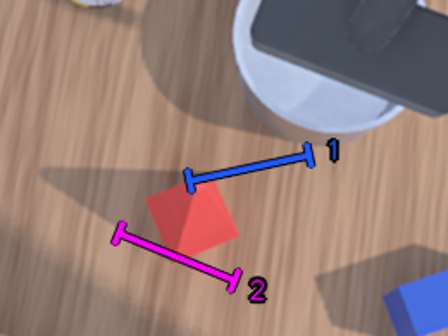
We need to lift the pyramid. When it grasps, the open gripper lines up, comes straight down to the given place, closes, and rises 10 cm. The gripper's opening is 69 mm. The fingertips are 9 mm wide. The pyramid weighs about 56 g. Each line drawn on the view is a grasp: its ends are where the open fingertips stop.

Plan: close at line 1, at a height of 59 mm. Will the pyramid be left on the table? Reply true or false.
true
